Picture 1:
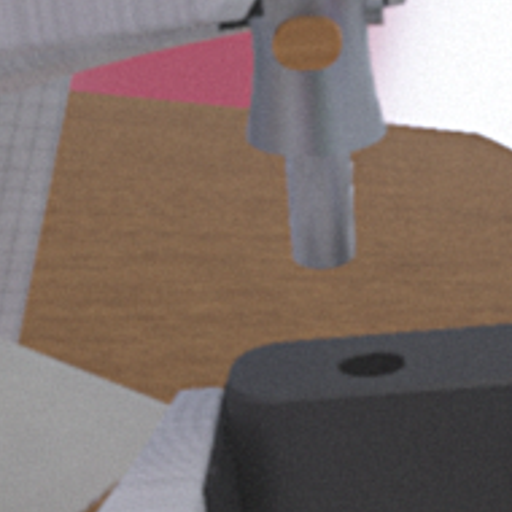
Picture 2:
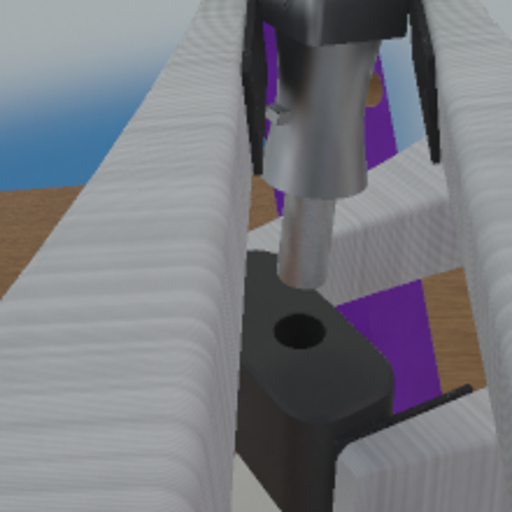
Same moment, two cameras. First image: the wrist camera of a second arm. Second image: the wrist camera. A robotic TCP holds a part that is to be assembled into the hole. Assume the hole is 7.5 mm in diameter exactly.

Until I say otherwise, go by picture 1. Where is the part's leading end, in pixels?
[324, 255]
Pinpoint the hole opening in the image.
[372, 363]
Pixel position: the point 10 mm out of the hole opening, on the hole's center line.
[364, 279]
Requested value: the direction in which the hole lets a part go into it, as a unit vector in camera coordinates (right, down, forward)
[0.10, 0.97, 0.23]
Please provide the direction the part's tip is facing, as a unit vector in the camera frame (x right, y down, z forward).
[0.06, 0.92, 0.38]
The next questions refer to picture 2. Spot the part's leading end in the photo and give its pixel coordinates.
[301, 276]
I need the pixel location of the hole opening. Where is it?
[299, 330]
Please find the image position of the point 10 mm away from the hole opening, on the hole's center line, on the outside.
[299, 269]
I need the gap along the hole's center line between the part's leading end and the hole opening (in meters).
0.0124 m
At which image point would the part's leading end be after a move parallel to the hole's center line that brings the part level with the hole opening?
[302, 353]
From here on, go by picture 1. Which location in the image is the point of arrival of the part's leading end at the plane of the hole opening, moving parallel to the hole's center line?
[334, 359]
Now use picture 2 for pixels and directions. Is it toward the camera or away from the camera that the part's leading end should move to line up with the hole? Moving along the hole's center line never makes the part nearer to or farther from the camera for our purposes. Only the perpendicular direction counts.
away
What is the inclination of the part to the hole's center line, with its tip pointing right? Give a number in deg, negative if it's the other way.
-6
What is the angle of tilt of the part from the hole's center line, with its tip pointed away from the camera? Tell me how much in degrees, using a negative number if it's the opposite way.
-7
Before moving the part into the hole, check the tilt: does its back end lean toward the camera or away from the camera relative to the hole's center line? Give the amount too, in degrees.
away, 7 degrees
